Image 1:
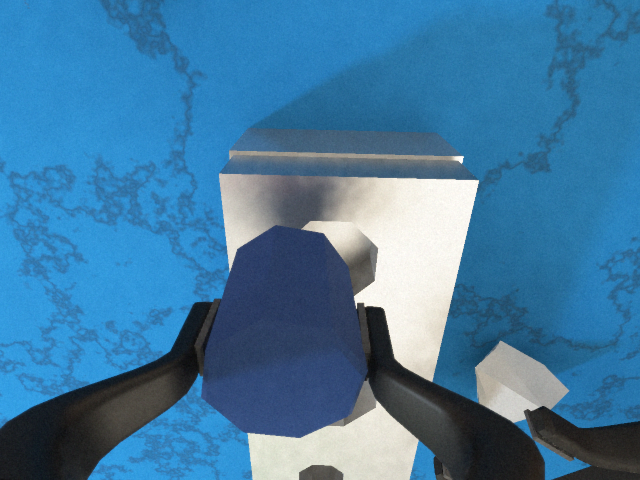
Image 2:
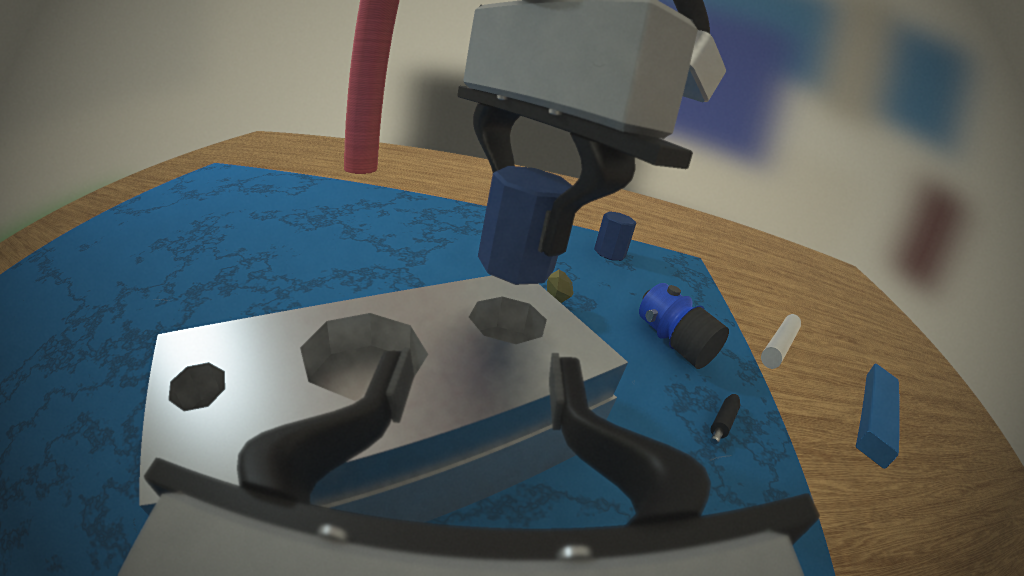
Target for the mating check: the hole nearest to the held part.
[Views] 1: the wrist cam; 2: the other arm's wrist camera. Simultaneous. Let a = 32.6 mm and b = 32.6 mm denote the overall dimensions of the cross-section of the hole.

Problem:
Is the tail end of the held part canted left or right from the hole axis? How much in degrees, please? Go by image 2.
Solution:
Right, 2°
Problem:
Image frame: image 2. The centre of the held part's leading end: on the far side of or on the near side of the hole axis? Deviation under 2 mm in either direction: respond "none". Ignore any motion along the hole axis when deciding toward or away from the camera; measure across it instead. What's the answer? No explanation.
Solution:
Far side
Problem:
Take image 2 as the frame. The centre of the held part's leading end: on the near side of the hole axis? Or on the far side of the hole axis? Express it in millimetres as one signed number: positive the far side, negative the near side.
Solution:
14.2
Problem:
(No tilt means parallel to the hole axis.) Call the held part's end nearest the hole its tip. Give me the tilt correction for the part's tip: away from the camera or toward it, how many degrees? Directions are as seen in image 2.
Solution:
Toward the camera, 2°
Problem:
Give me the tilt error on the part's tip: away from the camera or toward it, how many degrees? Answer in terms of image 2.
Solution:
Away from the camera, 2°
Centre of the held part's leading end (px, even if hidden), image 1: x=290, y=274
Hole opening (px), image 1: x=329, y=263
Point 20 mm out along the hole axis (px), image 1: x=329, y=299
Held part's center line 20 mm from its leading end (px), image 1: x=287, y=319
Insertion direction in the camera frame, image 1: [0.02, -0.48, 0.88]
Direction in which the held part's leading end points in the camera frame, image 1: [-0.04, -0.48, 0.88]
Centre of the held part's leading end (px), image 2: x=515, y=265
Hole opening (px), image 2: x=508, y=318
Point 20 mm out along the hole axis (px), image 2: x=516, y=279
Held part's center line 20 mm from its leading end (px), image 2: x=525, y=225
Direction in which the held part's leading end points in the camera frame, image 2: [-0.19, 0.82, 0.54]
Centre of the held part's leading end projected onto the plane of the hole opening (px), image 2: x=508, y=300
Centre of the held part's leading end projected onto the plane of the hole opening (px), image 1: x=294, y=243
